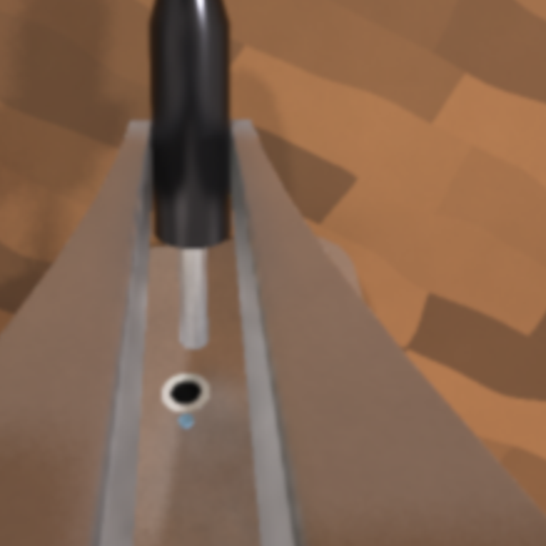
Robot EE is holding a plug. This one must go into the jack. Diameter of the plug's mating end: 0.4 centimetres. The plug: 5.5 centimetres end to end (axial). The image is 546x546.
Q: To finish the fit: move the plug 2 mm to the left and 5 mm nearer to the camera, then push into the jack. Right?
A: Not yet. Swing the plug's rear end 7° to the left and 8° nearer to the camera, pivoting on its tip. Then make that move, and push it straight in.
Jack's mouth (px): [185, 392]
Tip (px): [193, 343]
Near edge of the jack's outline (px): [187, 405]
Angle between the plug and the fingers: 90°
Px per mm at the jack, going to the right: 7.1
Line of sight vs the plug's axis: 56°
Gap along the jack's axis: 4 mm
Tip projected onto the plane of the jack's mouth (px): [197, 365]
